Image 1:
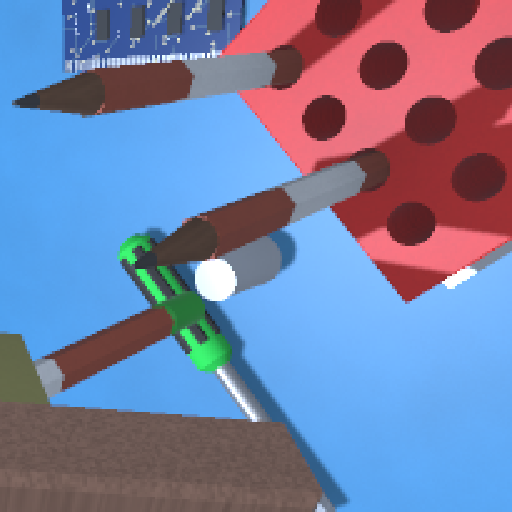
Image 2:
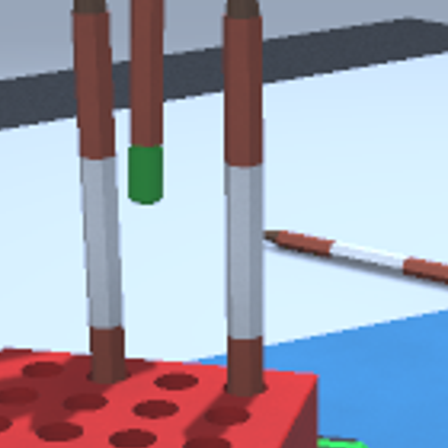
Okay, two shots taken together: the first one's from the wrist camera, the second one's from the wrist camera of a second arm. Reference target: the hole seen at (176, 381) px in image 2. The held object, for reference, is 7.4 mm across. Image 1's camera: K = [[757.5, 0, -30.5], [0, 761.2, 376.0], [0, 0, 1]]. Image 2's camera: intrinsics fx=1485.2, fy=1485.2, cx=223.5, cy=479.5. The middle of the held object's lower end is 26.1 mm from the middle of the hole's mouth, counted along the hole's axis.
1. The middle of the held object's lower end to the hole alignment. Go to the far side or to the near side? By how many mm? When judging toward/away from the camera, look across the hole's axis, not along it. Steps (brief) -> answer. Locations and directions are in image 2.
Image 2: leading end at (145, 201), hole at (176, 381)
Image 1: leading end at (192, 305), hole at (323, 118)
Let g be the gap along the axis, d the offset away from image 2's camera, and s the offset to the right in image 2
s ≈ -5.2 mm
In image 2 it looks 39.1 mm out along the axis: 0.92 g + 0.38 d = 39.1
In image 1 it looks 32.2 mm across the axis (down is positive): 0.73 d - 0.69 s = 32.2
Solving: g = 26.3 mm, d = 39.2 mm
Answer: 39.2 mm to the near side
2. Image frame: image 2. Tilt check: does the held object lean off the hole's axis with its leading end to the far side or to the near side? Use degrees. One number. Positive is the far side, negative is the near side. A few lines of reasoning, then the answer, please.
If it were straight, the held object would be seen about 74° from end-on
It's seen about 77° from end-on
Its rear end leans 77 - 74 = 3° to the far side, so its leading end points to the near side
Answer: -3
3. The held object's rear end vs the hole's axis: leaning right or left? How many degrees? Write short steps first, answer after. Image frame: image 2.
Leading end at (145, 201)
30 mm back along its center line: (146, 59)
If it were straight, that would be at (140, 60)
The difference has a component of 6.3 px right
At about 4.8 px/mm, that's 6.3 / 4.8 = 1.3 mm
Its rear end leans asin(1.3 / 30) = 2° that way, so its leading end points left
Answer: 2 degrees right
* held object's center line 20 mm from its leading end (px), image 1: (138, 332)
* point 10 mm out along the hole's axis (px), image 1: (305, 123)
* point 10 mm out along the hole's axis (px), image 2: (174, 334)
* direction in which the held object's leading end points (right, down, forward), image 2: [-0.03, 0.92, 0.39]
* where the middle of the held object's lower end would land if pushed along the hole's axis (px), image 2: (149, 315)
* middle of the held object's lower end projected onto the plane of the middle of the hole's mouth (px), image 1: (245, 278)
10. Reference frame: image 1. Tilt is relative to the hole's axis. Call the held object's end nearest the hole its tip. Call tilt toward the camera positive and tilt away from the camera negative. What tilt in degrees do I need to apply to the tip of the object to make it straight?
-4°
